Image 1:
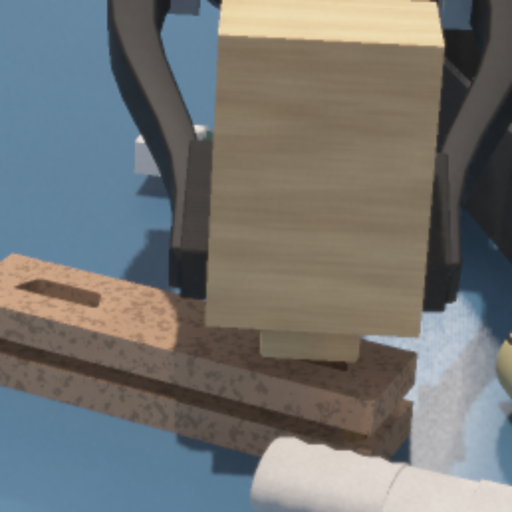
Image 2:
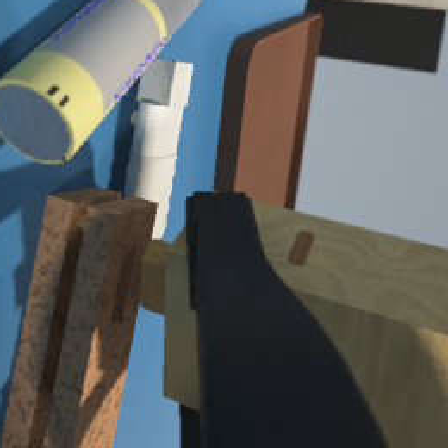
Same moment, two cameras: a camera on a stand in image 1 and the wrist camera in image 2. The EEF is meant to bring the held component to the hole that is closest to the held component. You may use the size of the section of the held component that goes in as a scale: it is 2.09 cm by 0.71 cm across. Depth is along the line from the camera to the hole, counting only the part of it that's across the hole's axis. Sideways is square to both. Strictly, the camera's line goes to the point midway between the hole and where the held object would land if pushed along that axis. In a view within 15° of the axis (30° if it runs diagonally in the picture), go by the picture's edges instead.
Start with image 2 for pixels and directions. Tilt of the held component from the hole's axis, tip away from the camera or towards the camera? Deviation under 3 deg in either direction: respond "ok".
ok
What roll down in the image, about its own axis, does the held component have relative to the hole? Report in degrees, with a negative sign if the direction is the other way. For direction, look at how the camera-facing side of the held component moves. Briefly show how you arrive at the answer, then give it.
Across its tip, its midline runs from (146, 305) to (146, 245)
Matched to the hole, that would run from (139, 312) to (153, 240)
So it's rolled about 23° down in the image
Answer: 23
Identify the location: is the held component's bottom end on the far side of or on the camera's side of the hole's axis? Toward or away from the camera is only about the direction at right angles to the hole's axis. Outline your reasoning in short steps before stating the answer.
Image 2: tip at (146, 276), hole at (123, 287)
Image 1: tip at (308, 352), hole at (307, 353)
Let g be the gap along the axis, d the offset away from image 2's camera, and s the offset downward in image 2
s ≈ -4.5 mm
In image 2 it looks 5.0 mm out along the axis: 0.93 g + 0.37 d + 0.01 s = 5.0
In image 1 it looks 0.2 mm out along the axis: 0.89 g - 0.34 d + 0.3 s = 0.2
Solving: g = 3.5 mm, d = 4.7 mm
Answer: far side
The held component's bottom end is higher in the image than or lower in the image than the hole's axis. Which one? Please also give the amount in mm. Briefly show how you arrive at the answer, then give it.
Tip at (146, 276), hole at (123, 287)
Gap along the axis ≈ 3.5 mm
Pushed straight in, it lands at (134, 272)
Its miss has a component of 17.9 px up in the image
Scale that way ≈ 4.02 px/mm
Offset = 17.9 / 4.02 = 4.5 mm
Answer: 4.5 mm higher
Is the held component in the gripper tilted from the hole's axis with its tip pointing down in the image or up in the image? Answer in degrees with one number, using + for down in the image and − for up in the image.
0
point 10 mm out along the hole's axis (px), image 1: (310, 311)
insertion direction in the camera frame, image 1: [-0.04, 0.94, 0.35]
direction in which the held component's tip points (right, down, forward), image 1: [-0.04, 0.94, 0.35]
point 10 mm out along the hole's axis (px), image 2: (158, 299)
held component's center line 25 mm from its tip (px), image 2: (236, 305)
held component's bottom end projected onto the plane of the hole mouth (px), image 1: (307, 367)
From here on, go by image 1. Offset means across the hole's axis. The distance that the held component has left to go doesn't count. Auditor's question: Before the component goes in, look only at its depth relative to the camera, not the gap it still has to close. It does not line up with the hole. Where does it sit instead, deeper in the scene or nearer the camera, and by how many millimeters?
Nearer the camera, 6.4 mm
